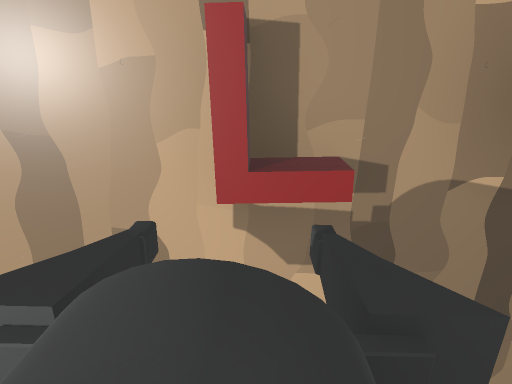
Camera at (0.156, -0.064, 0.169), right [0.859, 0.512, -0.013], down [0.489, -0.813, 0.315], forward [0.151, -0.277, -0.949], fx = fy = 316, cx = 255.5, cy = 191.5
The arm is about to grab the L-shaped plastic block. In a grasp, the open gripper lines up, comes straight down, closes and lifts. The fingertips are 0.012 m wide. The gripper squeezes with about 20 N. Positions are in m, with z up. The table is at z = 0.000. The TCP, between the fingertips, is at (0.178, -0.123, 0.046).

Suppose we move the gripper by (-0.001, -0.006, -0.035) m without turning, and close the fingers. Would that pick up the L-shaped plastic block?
No

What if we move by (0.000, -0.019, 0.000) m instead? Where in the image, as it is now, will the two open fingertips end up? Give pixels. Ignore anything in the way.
(140, 269) and (287, 272)

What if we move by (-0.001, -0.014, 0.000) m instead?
(141, 260) and (289, 263)

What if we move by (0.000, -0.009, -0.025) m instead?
(165, 229) and (293, 232)

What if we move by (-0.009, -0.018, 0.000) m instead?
(121, 258) and (270, 262)

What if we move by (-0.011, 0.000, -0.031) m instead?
(156, 200) and (283, 202)

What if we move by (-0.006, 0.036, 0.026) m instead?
(163, 177) and (369, 181)

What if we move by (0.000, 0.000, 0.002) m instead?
(156, 239) and (311, 242)
